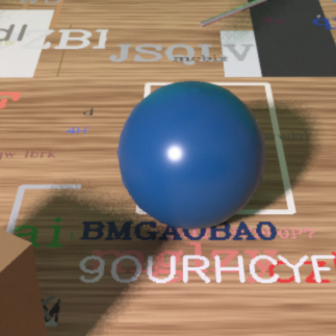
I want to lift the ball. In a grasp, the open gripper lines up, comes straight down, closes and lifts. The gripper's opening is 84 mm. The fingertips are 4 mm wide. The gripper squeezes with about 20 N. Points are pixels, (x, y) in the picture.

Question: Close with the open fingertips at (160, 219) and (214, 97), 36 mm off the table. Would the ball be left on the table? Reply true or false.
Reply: false
